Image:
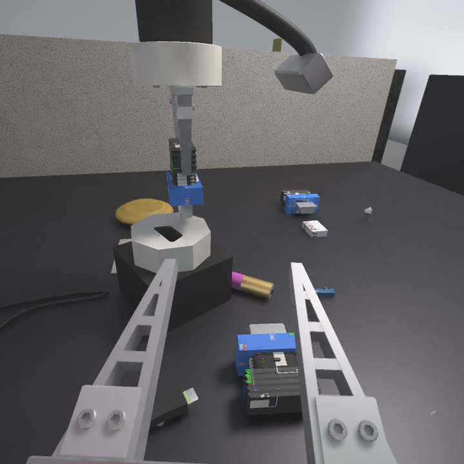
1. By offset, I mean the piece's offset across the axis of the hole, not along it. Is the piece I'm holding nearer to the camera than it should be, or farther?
It's farther than it should be.
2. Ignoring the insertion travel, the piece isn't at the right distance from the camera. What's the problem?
It's too far from the camera.
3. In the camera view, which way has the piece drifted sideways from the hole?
To the right
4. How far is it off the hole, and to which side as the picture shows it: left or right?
17.1 mm to the right
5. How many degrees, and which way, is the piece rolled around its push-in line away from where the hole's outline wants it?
27° clockwise.
